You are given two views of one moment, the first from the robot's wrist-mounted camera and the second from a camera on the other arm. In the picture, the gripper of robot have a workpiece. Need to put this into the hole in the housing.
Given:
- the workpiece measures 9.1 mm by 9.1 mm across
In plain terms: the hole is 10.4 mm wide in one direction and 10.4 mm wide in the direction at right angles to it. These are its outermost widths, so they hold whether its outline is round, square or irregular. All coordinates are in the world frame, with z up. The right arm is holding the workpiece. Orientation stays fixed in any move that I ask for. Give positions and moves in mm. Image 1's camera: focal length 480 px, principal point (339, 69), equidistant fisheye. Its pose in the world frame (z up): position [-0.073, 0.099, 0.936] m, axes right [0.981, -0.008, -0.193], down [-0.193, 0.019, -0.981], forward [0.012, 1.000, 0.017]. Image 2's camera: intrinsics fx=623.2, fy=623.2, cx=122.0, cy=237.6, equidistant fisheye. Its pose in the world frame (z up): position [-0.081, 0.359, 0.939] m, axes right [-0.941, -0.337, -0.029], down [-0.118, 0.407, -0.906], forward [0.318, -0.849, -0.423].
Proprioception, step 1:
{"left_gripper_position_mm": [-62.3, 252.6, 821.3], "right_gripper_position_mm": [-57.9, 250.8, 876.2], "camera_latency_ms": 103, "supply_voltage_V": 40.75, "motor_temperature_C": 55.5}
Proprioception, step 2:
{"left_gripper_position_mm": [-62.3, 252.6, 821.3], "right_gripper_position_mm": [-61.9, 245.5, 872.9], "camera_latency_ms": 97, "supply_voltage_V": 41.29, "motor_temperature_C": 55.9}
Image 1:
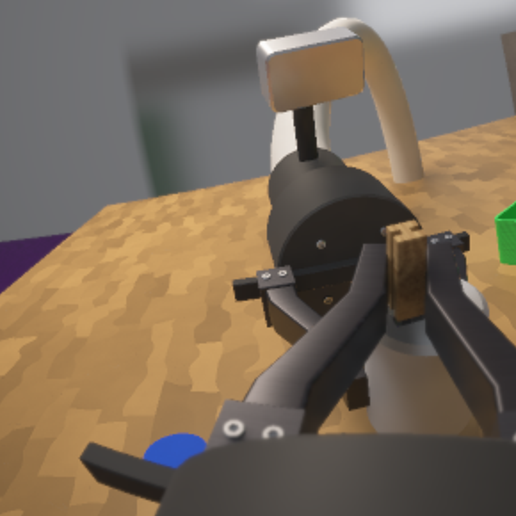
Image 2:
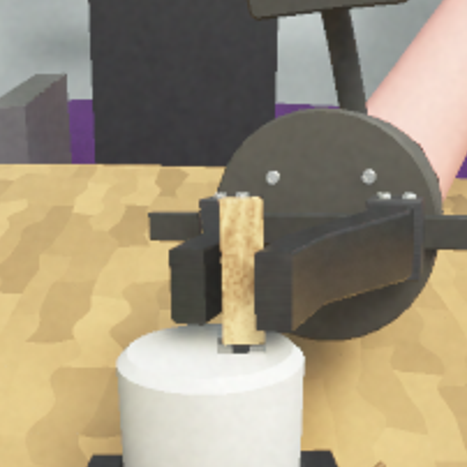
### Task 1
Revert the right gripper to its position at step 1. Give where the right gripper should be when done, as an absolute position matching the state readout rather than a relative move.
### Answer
[-57.9, 250.8, 876.2]
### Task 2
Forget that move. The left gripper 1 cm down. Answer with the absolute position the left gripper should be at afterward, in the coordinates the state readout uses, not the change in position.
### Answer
[-62.3, 252.6, 811.3]
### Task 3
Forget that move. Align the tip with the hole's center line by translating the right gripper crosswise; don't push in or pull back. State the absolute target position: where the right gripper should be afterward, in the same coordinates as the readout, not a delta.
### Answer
[-61.5, 245.7, 872.9]
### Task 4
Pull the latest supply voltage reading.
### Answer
41.29 V
